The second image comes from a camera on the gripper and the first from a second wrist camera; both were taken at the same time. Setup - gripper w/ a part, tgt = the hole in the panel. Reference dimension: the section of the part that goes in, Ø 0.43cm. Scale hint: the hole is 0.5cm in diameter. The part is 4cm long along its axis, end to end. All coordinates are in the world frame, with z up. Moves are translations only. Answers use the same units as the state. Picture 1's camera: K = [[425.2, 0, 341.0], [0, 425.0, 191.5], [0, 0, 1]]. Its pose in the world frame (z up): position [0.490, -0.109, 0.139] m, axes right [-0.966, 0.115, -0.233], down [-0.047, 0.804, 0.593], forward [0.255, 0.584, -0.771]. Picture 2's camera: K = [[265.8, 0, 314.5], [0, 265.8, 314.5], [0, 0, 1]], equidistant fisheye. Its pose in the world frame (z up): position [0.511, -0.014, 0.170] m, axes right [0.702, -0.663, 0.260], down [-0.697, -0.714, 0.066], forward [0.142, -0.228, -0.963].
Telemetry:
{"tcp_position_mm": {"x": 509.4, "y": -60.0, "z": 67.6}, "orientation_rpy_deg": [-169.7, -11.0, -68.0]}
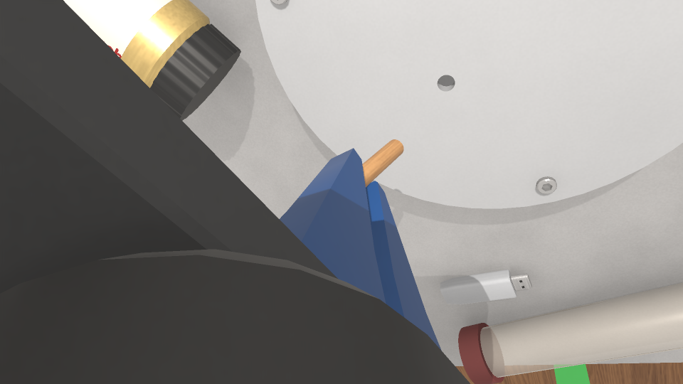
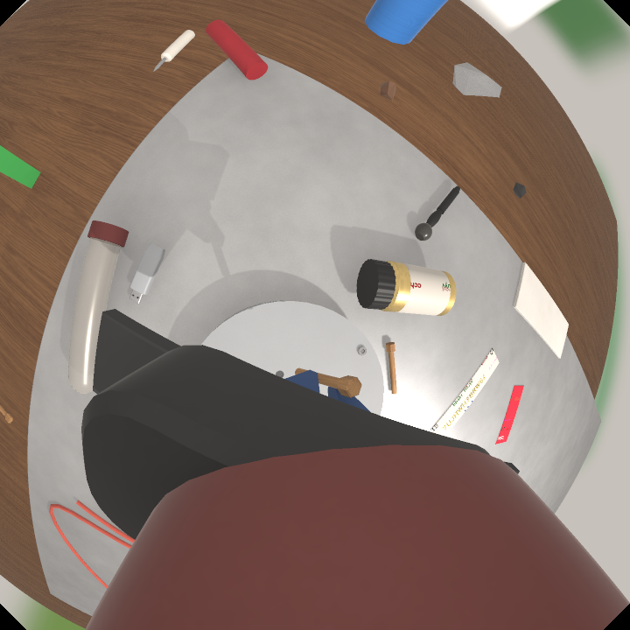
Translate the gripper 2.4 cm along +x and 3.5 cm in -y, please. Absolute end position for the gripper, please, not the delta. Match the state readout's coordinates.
{"x": 533.4, "y": -95.0, "z": 67.6}
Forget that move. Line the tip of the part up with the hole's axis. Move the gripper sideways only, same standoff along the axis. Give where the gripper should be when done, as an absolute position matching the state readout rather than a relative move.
{"x": 498.9, "y": -63.5, "z": 67.6}
